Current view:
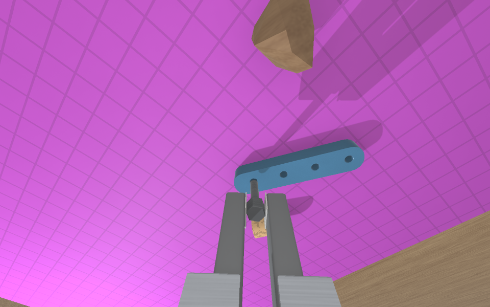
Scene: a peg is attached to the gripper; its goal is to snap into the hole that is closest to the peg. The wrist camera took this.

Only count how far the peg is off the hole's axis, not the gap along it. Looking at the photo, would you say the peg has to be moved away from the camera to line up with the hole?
Yes
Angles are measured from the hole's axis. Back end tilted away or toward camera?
toward
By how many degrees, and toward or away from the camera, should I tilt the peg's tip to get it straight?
11 degrees, toward the camera.
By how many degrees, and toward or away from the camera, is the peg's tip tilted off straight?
11 degrees, away from the camera.
